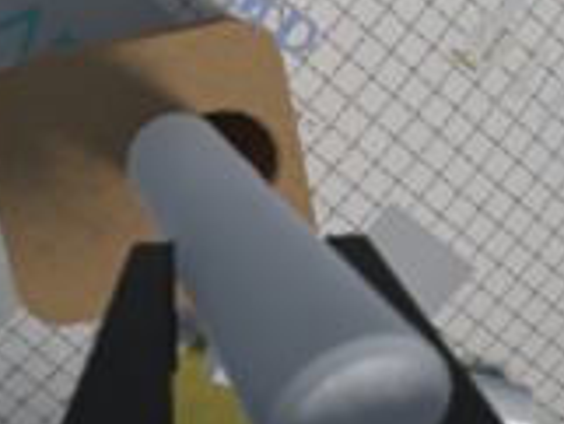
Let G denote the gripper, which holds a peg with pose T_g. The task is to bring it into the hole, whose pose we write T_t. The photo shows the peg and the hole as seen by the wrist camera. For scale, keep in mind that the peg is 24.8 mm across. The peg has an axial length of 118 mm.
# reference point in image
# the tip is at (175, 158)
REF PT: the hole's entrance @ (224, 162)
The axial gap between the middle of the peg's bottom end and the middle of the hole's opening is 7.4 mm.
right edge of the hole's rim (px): (277, 160)
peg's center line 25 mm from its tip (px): (197, 191)
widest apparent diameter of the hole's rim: 108 px
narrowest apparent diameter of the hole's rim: 102 px
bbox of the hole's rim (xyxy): [170, 110, 277, 212]
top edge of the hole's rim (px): (224, 110)
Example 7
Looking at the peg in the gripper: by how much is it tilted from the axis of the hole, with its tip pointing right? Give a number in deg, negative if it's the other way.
-11
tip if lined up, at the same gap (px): (226, 168)
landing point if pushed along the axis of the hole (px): (174, 153)
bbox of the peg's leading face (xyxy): [134, 119, 215, 196]
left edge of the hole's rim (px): (170, 162)
